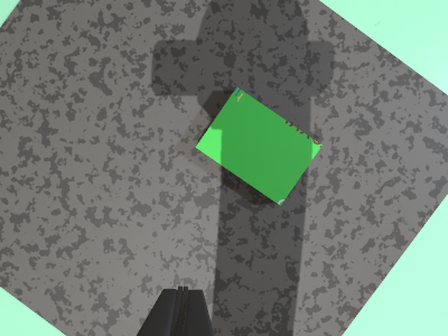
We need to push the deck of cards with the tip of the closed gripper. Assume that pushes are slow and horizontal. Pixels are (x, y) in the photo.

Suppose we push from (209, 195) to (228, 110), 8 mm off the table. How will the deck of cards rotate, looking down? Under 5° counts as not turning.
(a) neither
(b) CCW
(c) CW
c
